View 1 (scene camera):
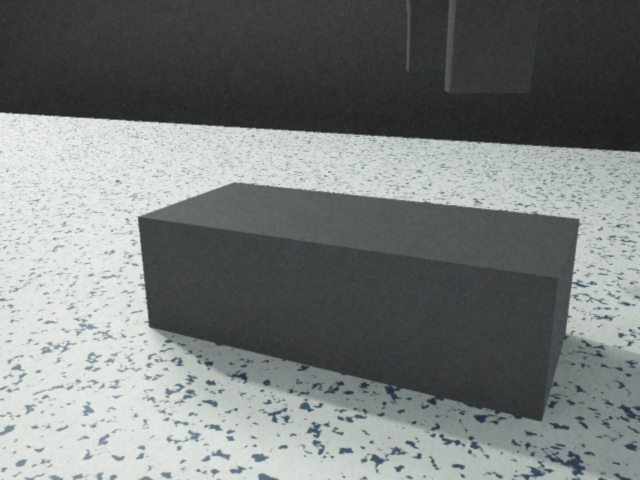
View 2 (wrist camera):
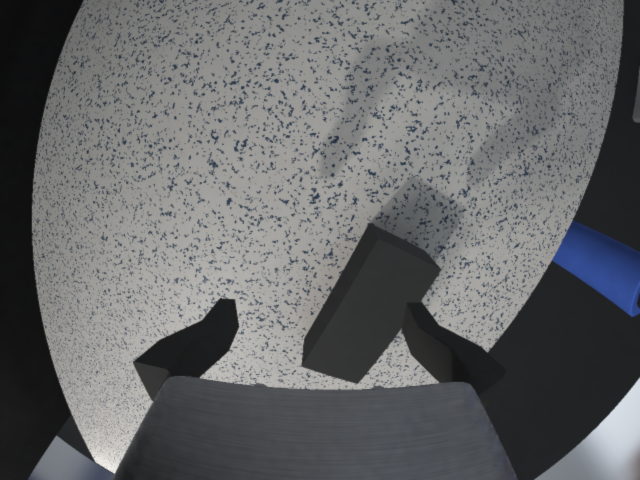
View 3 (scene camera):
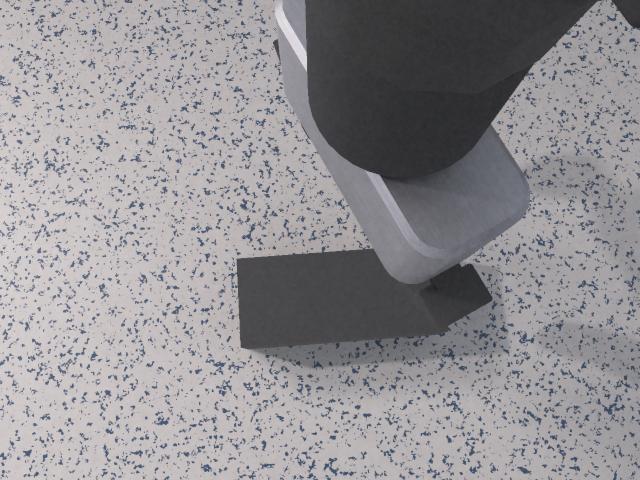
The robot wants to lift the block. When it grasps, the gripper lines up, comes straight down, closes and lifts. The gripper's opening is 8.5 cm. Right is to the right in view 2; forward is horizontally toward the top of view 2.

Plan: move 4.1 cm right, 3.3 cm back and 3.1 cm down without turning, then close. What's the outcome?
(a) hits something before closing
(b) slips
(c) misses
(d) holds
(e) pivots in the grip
c

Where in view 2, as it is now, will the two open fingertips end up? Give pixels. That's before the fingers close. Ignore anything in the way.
[318, 330] and [441, 327]

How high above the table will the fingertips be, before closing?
3.7 cm

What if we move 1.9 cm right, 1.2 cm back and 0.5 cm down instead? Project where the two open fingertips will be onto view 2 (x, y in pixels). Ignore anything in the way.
[276, 329] and [430, 328]

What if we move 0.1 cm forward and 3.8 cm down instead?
[253, 279] and [389, 282]
